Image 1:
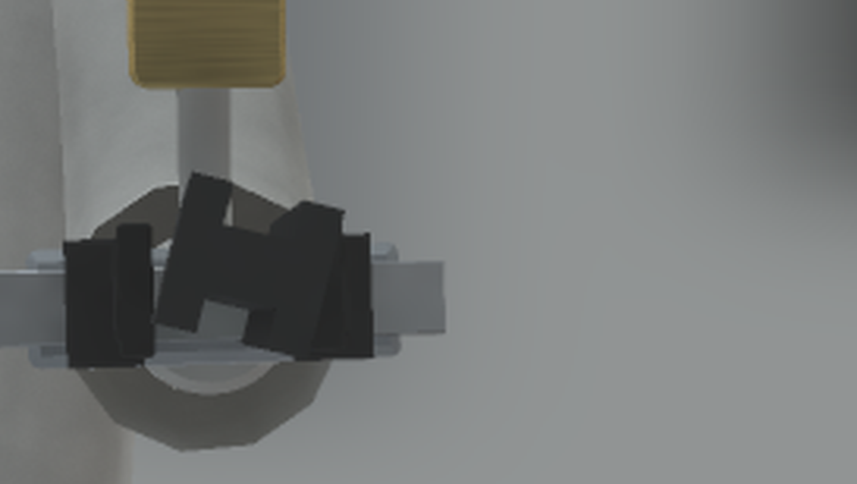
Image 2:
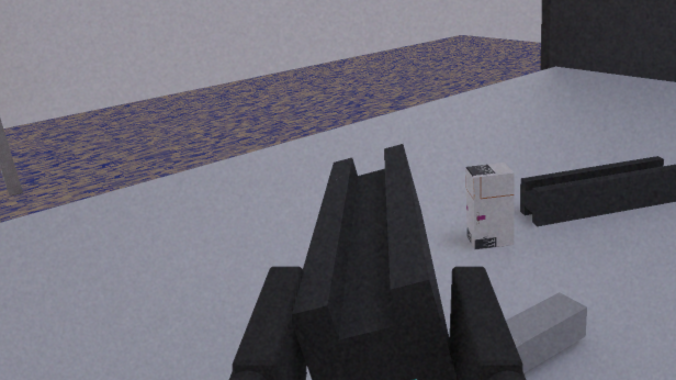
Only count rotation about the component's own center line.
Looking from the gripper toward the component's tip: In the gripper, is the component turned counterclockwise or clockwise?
Counterclockwise

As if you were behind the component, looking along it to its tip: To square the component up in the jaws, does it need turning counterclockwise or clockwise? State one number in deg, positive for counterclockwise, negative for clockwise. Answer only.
-16

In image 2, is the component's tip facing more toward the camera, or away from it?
Away

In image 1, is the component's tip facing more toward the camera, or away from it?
Toward

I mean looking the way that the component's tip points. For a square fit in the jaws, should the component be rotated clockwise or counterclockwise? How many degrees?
16 degrees clockwise
